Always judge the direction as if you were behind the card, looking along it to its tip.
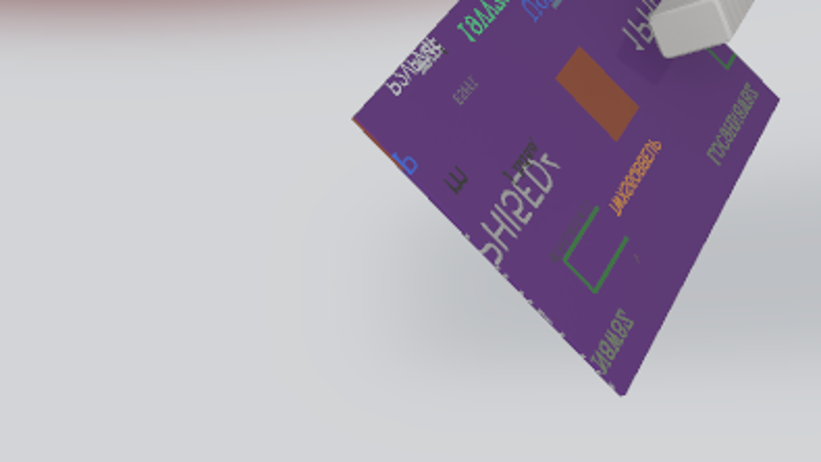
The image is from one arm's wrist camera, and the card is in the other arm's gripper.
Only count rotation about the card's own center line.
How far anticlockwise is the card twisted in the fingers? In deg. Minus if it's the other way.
-20
